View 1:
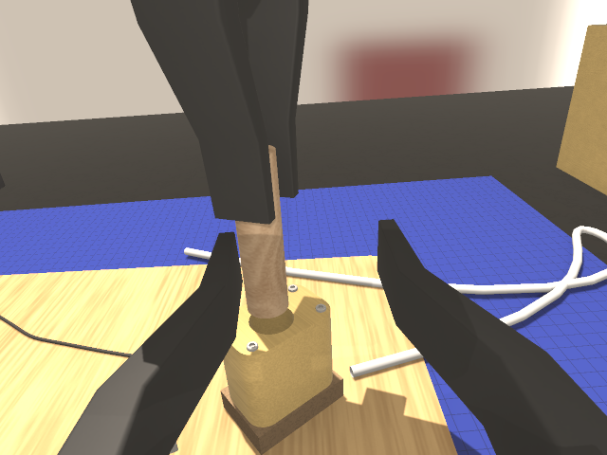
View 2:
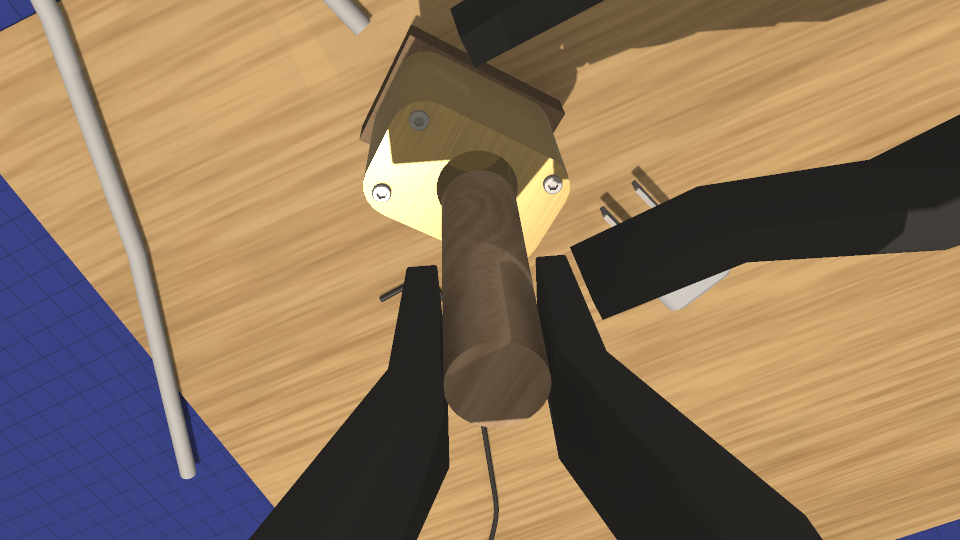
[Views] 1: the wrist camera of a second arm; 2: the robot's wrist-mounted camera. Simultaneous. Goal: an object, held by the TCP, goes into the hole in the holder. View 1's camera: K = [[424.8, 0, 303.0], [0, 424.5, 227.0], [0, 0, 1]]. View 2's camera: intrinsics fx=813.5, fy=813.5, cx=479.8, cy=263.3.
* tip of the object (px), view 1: [268, 305]
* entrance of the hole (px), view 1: [271, 319]
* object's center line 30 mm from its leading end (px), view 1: [261, 244]
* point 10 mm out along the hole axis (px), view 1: [269, 300]
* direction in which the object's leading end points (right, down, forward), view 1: [0.05, 0.89, 0.45]
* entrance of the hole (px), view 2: [477, 188]
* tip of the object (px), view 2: [479, 204]
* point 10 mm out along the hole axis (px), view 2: [479, 206]
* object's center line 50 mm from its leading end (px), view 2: [491, 323]
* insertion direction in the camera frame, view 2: [-0.05, -0.50, 0.86]
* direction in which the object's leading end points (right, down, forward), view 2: [-0.05, -0.50, 0.87]
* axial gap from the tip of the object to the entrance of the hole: 7.3 mm
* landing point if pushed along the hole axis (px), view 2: [477, 191]
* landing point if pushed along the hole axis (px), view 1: [269, 318]
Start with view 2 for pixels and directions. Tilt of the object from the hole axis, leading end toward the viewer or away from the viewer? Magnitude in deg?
0 deg
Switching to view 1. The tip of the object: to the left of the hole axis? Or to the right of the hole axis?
left
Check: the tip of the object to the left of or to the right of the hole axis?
left
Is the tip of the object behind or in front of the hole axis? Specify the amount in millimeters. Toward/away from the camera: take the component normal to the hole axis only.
behind, 0.4 mm
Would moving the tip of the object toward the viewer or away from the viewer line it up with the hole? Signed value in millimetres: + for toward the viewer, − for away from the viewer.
0.4
